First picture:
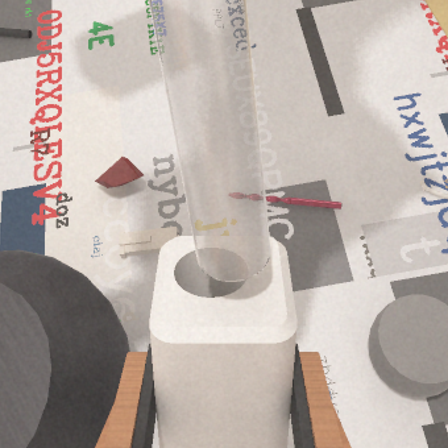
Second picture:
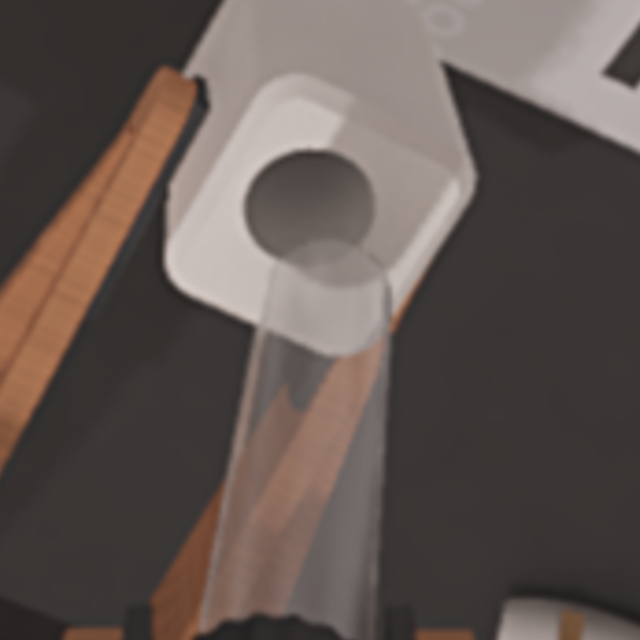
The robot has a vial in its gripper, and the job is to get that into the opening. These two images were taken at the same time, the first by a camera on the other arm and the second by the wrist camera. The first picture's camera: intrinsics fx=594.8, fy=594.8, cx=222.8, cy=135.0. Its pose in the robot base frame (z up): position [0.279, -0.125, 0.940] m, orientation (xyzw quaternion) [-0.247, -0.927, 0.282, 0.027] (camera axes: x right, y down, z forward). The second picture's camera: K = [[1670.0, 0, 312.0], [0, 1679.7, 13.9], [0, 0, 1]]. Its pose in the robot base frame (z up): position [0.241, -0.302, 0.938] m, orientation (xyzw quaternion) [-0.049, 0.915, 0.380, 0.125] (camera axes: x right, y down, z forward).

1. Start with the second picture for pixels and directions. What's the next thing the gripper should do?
Tilt the vial's rear end 7.4 degrees right, pivoting on its leading end. Move the vial 1.0 mm left and 5.9 mm toward the camera. Then push it straight in.
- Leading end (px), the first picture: [234, 257]
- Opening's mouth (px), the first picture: [211, 271]
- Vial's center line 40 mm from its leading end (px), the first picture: [204, 47]
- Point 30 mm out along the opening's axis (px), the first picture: [209, 129]
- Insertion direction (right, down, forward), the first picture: [0.00, 0.88, 0.47]
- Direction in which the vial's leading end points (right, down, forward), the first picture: [0.12, 0.84, 0.52]
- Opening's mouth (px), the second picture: [309, 208]
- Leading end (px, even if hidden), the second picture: [328, 291]
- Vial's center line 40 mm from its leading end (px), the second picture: [296, 555]
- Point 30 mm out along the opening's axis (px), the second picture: [328, 373]
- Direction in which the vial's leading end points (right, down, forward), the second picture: [0.07, -0.37, 0.93]
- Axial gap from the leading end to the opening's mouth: 6.8 mm
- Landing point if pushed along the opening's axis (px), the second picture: [324, 256]
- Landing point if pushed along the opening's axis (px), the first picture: [234, 287]
